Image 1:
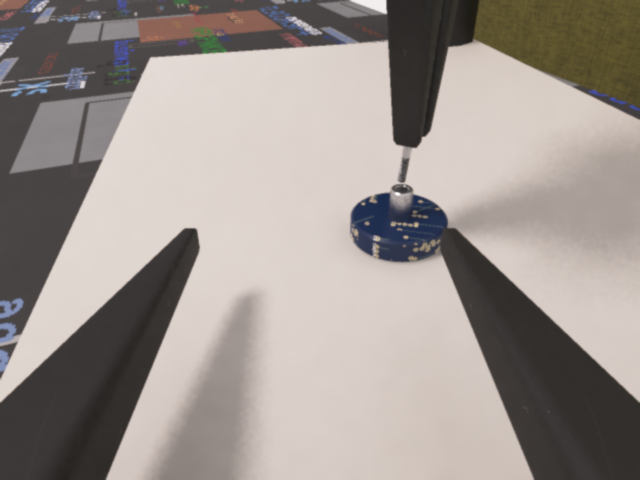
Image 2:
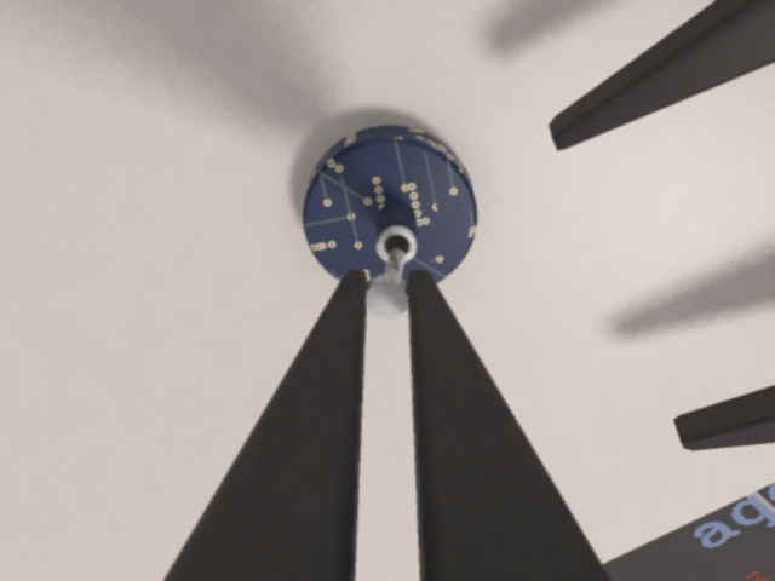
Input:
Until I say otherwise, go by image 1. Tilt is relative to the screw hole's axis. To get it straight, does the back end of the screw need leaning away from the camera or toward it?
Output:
Toward the camera

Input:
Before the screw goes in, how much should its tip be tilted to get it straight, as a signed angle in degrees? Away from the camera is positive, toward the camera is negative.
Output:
+5°

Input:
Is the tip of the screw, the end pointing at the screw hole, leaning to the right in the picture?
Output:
No
